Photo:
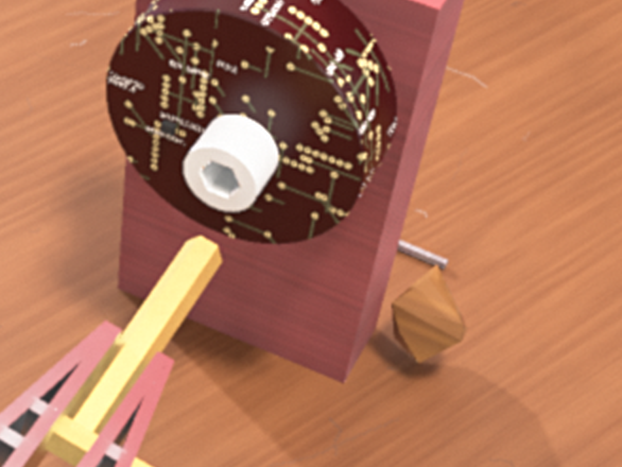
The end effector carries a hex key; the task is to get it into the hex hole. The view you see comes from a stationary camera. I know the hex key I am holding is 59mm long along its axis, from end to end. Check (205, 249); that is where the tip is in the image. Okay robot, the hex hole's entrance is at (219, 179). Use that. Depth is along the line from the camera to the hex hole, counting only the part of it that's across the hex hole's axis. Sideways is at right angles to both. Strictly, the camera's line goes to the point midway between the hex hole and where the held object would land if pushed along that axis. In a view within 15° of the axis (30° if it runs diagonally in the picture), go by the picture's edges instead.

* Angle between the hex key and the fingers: 2 deg
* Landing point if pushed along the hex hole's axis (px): (240, 198)
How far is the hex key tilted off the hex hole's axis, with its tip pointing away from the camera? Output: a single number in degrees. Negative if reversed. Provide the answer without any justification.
-2
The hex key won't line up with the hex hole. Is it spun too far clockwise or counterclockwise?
It's spun 12° too far clockwise.
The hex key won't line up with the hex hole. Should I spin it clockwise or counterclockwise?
Spin it 12° counterclockwise.
